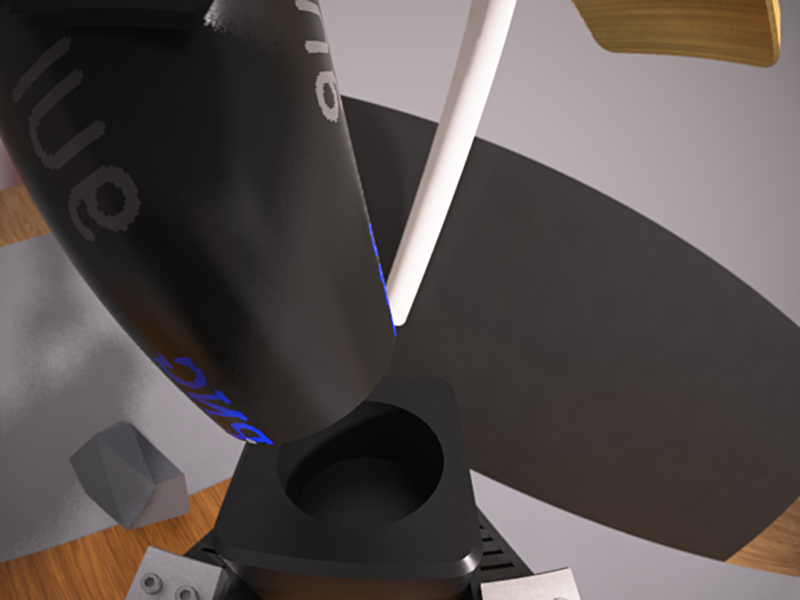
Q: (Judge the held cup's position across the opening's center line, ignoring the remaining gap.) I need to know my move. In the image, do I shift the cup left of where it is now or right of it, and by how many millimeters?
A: Right of it, 7.6 mm
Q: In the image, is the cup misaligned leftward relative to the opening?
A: Yes
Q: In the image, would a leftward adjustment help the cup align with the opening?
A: No
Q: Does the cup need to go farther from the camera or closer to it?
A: Farther from the camera, by 1.8 mm.
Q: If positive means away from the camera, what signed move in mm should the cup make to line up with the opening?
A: +1.8 mm
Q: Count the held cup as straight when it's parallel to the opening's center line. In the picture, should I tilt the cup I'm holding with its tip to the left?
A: Yes
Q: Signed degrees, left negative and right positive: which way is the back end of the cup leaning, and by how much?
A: -17°
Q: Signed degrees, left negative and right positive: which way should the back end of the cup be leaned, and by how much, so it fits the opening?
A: +17°
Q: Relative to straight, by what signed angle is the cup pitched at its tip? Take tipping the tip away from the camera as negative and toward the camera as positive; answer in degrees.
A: -5°
